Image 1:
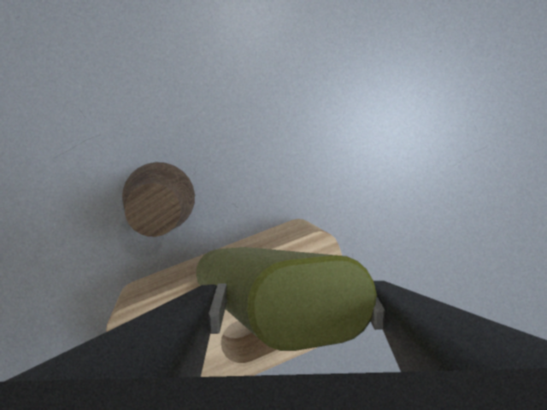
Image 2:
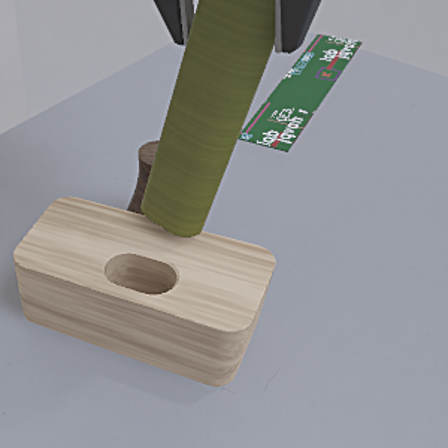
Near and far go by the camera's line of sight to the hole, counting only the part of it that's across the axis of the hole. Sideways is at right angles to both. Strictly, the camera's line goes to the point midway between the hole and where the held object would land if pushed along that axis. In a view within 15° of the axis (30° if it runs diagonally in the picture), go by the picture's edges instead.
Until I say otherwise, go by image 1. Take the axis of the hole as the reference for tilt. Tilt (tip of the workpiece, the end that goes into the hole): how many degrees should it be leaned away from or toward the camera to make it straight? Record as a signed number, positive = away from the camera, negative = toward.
-8.7°
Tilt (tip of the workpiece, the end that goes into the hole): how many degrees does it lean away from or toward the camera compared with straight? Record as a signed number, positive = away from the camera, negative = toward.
8.7°
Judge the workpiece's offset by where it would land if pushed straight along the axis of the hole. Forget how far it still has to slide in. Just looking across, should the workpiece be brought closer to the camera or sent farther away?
farther away
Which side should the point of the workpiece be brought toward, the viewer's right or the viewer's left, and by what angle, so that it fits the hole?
The viewer's right, 8.6°
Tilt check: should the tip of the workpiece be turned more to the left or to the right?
right
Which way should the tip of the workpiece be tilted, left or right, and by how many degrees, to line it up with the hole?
Right, 8.6 degrees
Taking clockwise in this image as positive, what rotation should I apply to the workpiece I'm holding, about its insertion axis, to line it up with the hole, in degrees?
-17.4°
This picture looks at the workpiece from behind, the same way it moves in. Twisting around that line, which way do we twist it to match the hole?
Counterclockwise.
